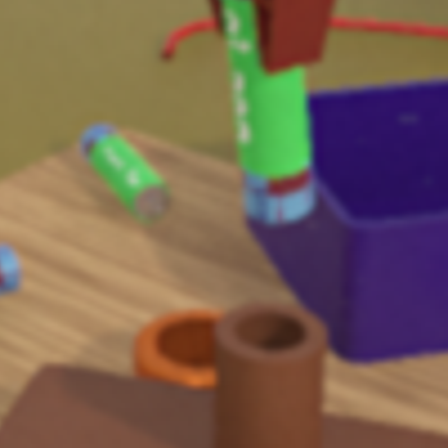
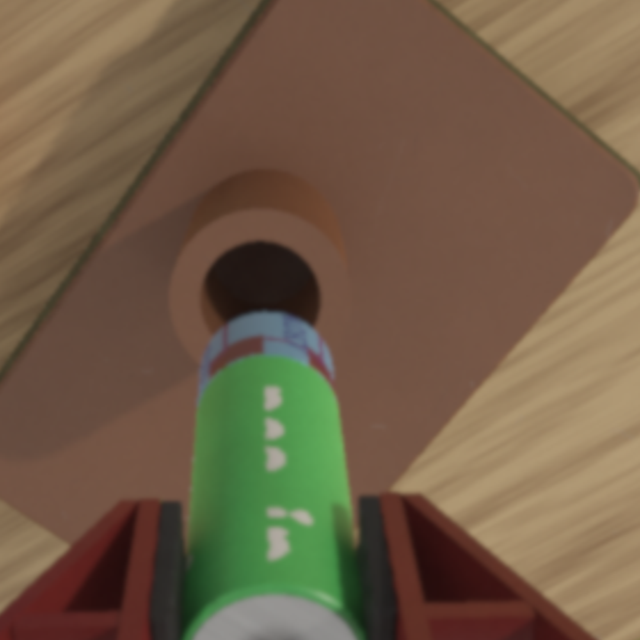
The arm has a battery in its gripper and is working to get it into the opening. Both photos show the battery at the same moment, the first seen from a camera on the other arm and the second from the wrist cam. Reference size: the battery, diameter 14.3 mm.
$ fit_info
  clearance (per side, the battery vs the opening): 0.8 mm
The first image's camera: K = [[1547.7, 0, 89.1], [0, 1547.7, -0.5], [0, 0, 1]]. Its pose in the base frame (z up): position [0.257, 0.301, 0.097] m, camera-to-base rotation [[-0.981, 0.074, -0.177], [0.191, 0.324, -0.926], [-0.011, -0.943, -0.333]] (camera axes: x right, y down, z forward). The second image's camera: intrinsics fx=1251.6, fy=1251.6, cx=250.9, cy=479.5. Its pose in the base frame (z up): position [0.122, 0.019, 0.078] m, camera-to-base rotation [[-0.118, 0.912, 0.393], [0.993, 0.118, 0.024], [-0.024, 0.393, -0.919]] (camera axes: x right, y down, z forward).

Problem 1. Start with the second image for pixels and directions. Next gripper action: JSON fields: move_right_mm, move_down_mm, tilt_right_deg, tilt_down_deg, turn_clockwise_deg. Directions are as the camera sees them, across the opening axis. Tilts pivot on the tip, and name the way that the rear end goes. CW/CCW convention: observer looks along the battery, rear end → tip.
{"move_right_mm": -1.2, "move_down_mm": 0.4, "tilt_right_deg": -1, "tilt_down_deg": -7, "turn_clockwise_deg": 0}
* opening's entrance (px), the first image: (270, 331)
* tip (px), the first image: (278, 204)
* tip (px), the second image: (266, 372)
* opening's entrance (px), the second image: (260, 300)
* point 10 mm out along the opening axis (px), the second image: (258, 321)
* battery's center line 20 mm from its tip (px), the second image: (268, 464)
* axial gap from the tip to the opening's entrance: 31 mm
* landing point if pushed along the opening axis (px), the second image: (269, 298)
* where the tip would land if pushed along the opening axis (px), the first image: (274, 333)

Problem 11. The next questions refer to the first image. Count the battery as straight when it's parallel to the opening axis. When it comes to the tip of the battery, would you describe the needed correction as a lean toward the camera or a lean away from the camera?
Toward

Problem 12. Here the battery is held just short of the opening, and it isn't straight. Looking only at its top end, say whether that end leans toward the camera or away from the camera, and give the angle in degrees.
Toward the camera, 5°
